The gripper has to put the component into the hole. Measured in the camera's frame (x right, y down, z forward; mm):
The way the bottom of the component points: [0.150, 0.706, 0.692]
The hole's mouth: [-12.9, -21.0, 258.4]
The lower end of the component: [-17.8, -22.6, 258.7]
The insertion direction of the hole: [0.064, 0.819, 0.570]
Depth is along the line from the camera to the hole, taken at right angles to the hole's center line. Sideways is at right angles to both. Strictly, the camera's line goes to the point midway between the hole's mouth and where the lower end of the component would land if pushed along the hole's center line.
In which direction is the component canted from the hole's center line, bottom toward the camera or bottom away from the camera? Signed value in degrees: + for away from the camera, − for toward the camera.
9
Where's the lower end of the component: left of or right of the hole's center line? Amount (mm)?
Left, 4.7 mm
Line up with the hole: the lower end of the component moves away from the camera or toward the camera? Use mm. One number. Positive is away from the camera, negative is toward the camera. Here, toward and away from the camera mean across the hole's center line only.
-1.7
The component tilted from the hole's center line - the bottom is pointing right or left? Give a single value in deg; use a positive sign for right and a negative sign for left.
6
